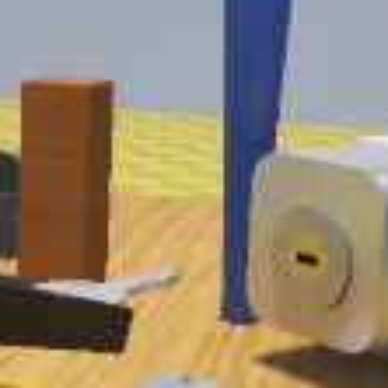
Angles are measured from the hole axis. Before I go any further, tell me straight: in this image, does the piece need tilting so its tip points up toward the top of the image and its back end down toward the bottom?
No
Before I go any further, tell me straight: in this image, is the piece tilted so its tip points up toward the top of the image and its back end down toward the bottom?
Yes
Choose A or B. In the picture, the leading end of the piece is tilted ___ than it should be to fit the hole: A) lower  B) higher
B
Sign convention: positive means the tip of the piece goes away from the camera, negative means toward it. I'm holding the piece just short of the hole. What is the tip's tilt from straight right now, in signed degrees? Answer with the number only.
11
